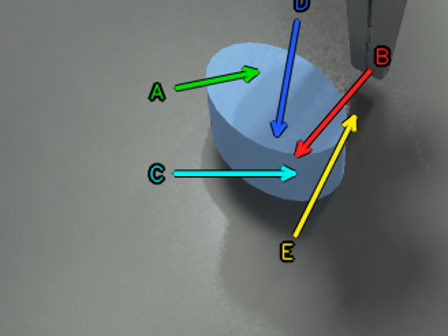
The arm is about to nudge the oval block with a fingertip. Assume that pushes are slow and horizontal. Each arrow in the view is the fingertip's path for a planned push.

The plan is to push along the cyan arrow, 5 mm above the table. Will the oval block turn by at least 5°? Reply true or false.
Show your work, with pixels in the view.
The push goes from [175, 173] to [293, 173].
In the view, it goes mostly right.
The center of mass is at [275, 120]. Projected to the push's height, it's at [276, 137].
The push's line passes below the center of mass.
Pushing right, below the center of mass, turns it counterclockwise.
Answer: true
